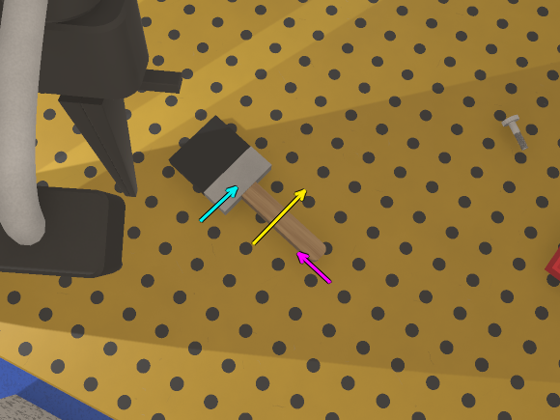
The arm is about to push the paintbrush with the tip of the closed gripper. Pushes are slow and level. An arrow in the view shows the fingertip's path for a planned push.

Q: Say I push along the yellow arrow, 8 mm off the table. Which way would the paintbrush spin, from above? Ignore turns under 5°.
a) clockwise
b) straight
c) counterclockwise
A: c
